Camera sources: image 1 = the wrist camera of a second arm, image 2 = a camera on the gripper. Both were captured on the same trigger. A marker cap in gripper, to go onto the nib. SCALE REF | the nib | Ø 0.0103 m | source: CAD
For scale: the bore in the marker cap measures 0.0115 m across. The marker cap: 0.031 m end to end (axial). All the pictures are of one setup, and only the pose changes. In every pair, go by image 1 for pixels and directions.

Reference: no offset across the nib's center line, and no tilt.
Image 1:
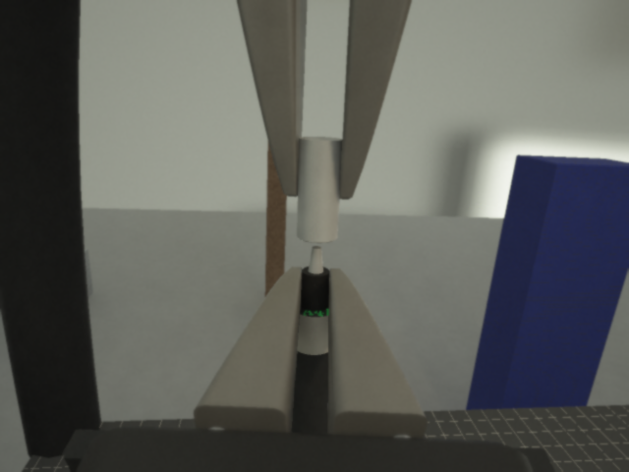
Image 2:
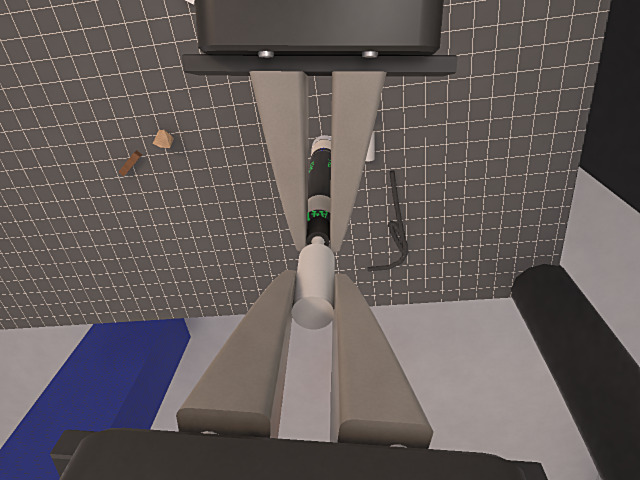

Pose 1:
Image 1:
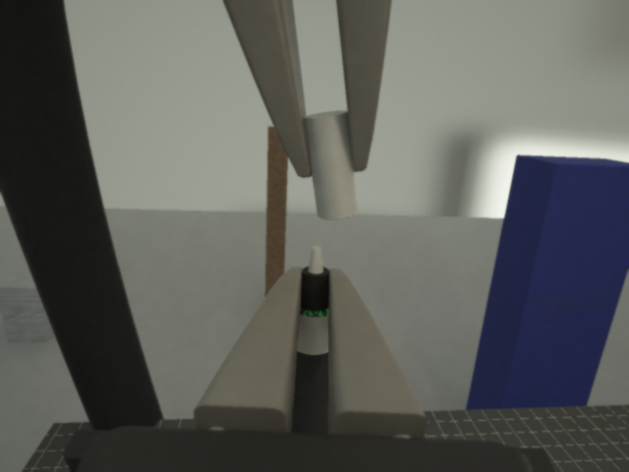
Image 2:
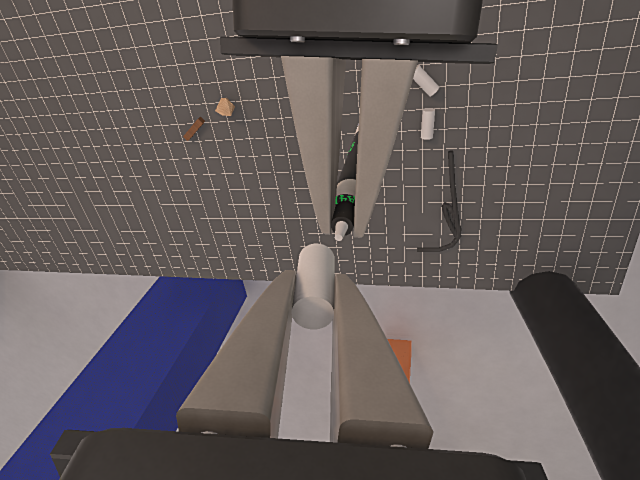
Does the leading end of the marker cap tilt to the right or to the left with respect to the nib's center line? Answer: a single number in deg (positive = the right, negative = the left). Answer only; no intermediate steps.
9
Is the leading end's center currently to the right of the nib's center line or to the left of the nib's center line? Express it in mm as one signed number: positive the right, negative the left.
6.3
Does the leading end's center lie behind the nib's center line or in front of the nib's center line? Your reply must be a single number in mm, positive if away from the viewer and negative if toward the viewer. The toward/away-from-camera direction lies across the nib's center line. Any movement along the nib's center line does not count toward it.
2.7
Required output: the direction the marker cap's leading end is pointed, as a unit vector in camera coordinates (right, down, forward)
[0.13, 0.92, 0.37]
